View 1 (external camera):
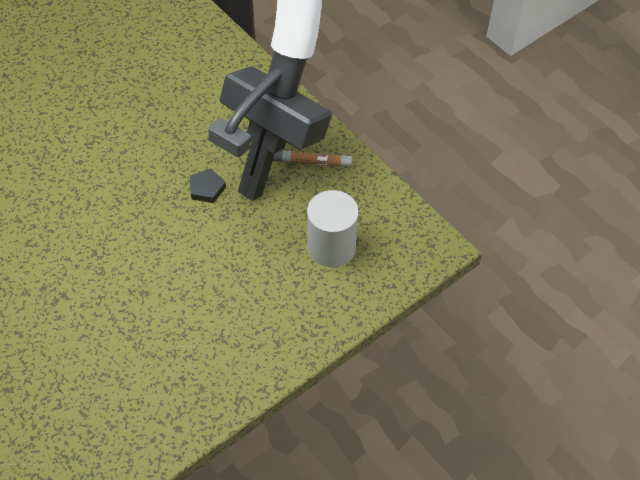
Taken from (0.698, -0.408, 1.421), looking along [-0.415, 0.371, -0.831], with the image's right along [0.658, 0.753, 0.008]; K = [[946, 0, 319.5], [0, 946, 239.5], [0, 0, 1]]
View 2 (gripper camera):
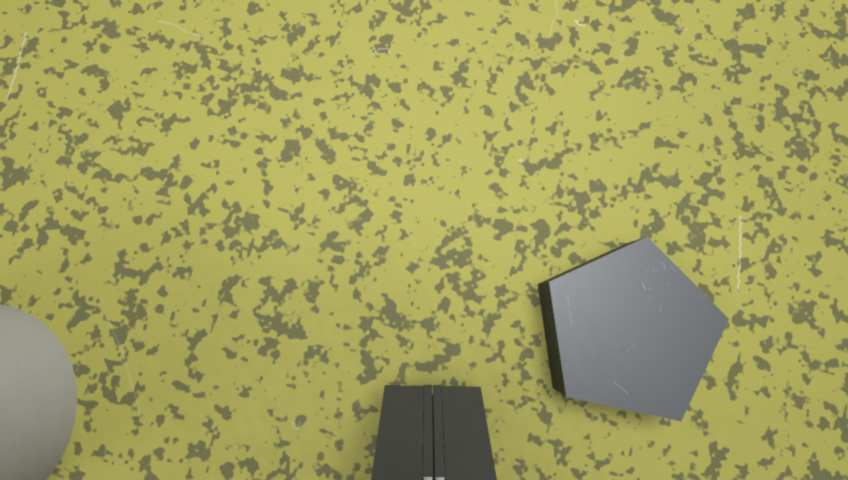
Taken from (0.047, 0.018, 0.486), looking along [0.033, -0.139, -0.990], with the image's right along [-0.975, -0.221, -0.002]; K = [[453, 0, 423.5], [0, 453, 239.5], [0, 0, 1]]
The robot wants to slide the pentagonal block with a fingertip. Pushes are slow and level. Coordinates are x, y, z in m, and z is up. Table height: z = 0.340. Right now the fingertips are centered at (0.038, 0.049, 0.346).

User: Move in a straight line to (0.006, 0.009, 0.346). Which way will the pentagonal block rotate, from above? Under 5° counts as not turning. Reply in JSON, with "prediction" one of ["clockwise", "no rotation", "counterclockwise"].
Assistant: {"prediction": "clockwise"}

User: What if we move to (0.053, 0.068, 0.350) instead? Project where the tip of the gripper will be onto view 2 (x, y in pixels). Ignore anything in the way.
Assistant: (366, 476)

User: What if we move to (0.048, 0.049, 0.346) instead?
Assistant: (398, 407)
